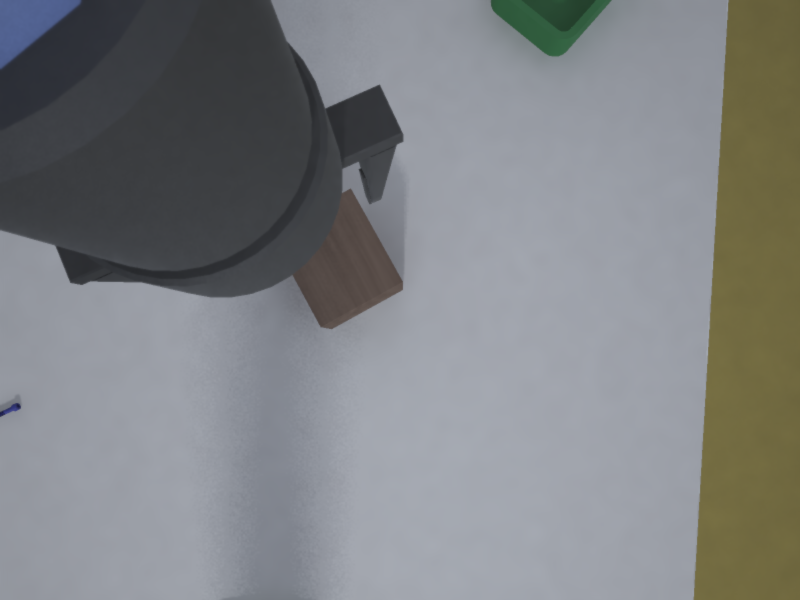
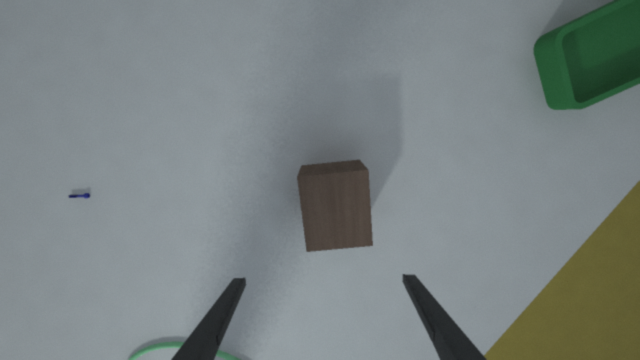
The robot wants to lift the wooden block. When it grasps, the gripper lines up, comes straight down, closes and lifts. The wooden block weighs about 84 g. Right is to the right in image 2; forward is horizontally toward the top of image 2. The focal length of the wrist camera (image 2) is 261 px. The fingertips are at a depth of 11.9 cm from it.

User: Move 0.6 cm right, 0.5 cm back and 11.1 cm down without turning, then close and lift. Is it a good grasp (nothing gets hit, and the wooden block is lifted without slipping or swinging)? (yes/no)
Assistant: yes

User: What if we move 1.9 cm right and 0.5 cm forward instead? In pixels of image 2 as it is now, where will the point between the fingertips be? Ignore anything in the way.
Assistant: [365, 268]

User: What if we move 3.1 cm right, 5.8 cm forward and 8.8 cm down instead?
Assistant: [365, 135]
